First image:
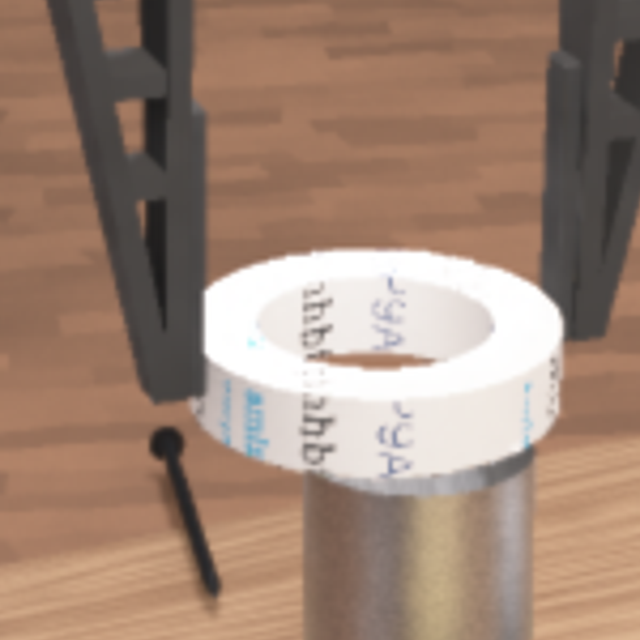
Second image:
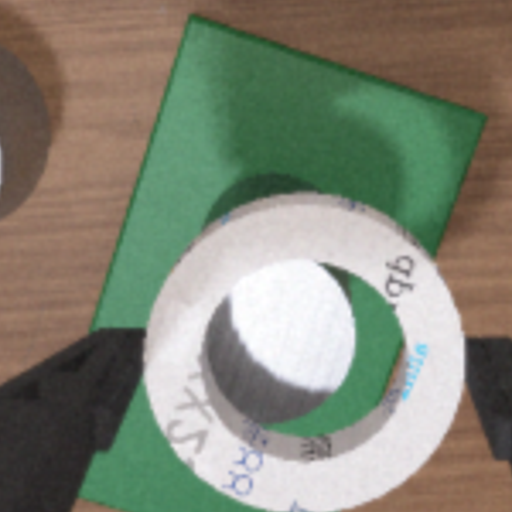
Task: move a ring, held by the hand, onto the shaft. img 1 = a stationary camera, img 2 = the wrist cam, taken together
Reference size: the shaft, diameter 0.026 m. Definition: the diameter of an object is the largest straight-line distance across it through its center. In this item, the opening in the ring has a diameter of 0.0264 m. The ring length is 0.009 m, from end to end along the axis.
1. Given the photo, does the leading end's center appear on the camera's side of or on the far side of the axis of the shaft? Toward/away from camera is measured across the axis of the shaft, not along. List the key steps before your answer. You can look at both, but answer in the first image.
The first image: leading end at (374, 400), shaft at (418, 449)
The second image: leading end at (304, 342), shaft at (261, 337)
Let g be the gap along the axis, d the offset away from the first image's camera, and s the offset to the right in the first image
s ≈ -4.9 mm
In the first image it looks 5.3 mm out along the axis: 0.92 g + 0.39 d = 5.3
In the second image it looks 0.0 mm out along the axis: 0.31 g + 0.91 d - 0.26 s = 0.0
Solving: g = 7.4 mm, d = -3.9 mm
=> camera's side
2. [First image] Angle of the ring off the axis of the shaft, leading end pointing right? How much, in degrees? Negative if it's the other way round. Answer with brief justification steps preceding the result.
Leading end at (374, 400)
10 mm back along its center line: (375, 316)
If it were straight, that would be at (374, 315)
The difference has a component of 1.3 px right
At about 9.21 px/mm, that's 1.3 / 9.21 = 0.1 mm
Its back end leans asin(0.1 / 10) = 1° that way, so its leading end points left
=> -1
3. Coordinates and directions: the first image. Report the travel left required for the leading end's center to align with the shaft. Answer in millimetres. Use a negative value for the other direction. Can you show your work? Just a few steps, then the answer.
Leading end at (374, 400), shaft at (418, 449)
Gap along the axis ≈ 7.5 mm
Pushed straight on, it lands at (374, 463)
Its miss has a component of 44.3 px left
Scale that way ≈ 9.02 px/mm
Offset = 44.3 / 9.02 = 4.9 mm
=> -4.9
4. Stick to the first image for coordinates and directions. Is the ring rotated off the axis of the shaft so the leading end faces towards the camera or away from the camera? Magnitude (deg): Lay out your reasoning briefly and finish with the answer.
If it were straight, the ring would be seen about 68° from end-on
It's seen about 66° from end-on
Its back end leans 68 - 66 = 2° towards the camera, so its leading end points away from the camera
=> away, 2°
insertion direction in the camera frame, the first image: [0.01, 0.93, 0.36]
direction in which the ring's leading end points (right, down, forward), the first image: [-0.01, 0.92, 0.40]
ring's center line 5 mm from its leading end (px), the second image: (304, 353)
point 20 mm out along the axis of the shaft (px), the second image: (255, 386)
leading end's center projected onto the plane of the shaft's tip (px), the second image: (305, 325)
